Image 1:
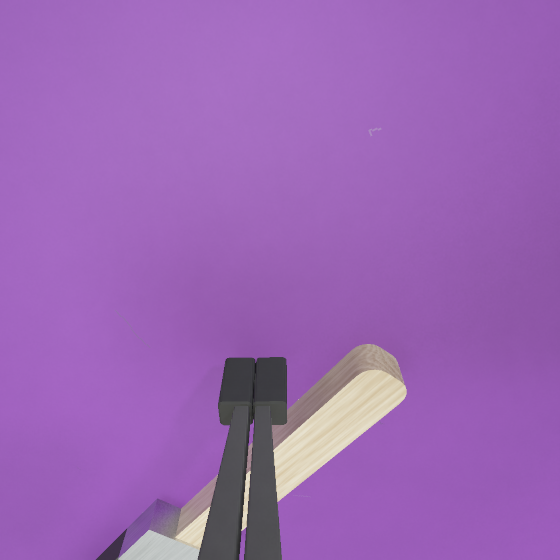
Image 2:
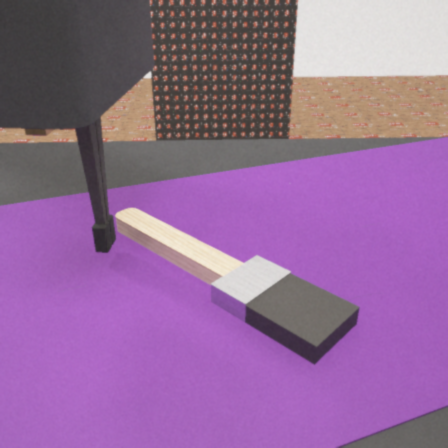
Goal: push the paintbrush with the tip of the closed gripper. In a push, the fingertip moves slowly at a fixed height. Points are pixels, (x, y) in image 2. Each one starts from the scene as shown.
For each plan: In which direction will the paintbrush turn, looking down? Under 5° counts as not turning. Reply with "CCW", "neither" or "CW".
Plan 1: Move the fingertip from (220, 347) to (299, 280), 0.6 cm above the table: CCW
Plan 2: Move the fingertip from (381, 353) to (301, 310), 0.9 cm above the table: neither
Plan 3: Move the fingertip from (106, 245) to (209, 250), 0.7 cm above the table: CW
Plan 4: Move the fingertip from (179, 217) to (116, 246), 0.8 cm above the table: CCW
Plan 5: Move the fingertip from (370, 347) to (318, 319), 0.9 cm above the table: neither
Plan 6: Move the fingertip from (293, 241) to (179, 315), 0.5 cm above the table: CW
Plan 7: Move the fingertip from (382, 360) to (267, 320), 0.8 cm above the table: CW
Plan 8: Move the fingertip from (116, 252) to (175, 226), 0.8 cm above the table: CW
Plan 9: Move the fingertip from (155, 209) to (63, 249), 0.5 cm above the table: CCW
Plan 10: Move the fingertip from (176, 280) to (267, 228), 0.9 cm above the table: CW
